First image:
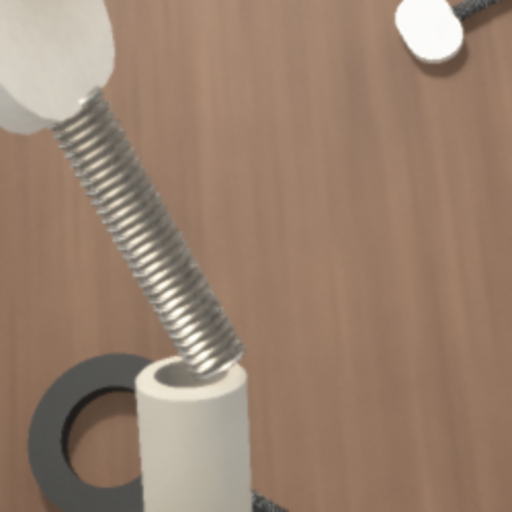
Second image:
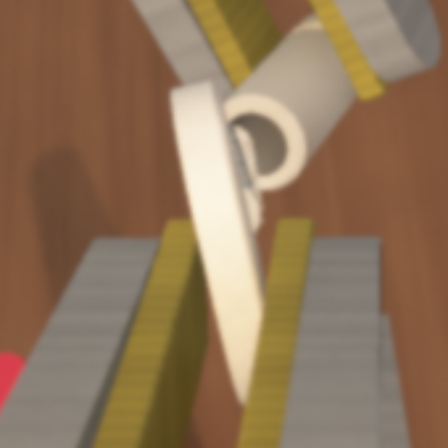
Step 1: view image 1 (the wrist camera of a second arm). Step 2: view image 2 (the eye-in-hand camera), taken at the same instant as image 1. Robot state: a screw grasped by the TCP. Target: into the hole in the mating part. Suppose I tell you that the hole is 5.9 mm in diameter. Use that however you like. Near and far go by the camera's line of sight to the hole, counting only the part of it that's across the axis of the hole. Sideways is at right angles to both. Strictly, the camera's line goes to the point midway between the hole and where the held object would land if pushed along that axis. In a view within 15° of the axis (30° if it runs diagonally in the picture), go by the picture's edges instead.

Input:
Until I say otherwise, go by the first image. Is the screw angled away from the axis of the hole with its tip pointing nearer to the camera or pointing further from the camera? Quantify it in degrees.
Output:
Further, 0.1°
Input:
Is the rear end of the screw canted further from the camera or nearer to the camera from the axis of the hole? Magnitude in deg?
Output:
Nearer, 0.1°
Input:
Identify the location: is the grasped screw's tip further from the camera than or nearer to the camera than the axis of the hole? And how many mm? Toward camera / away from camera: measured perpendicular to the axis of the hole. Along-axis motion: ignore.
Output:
Nearer, 1 mm
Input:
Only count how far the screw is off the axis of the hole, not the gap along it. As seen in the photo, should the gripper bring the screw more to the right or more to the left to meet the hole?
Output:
It should bring it more to the left.
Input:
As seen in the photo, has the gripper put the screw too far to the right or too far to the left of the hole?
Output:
It has put it too far to the right.
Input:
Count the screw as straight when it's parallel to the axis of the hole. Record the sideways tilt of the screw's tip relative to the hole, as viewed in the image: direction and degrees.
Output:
Right, 24.8°
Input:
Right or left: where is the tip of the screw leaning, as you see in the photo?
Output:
right
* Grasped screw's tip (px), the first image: [219, 363]
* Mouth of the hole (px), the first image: [191, 373]
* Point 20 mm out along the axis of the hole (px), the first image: [177, 124]
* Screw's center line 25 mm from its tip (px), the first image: [58, 80]
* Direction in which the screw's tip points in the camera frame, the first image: [0.43, 0.84, 0.32]
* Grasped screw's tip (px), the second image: [224, 151]
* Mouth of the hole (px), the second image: [255, 144]
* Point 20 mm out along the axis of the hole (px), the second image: [164, 251]
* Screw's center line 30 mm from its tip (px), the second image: [229, 238]
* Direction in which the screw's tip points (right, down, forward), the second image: [-0.09, -0.04, 1.00]
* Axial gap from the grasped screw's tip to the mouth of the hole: 1 mm
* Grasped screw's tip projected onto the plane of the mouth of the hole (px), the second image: [229, 146]
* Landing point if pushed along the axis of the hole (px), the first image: [219, 375]
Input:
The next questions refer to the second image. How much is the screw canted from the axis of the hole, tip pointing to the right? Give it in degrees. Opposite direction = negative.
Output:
-8.1
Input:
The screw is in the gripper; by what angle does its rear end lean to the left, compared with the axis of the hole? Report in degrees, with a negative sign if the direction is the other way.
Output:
-8.1
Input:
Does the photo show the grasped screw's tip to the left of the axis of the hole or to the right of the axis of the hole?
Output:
Left
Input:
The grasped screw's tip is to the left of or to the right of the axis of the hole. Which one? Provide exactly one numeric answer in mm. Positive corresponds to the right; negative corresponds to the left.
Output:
-2
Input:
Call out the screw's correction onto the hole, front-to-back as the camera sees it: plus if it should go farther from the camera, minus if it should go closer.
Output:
-2 mm
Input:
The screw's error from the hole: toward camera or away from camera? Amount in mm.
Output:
Away from camera, 2 mm.
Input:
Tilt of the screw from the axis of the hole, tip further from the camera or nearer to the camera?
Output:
Further
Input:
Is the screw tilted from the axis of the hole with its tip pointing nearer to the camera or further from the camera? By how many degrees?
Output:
Further, 23.6°
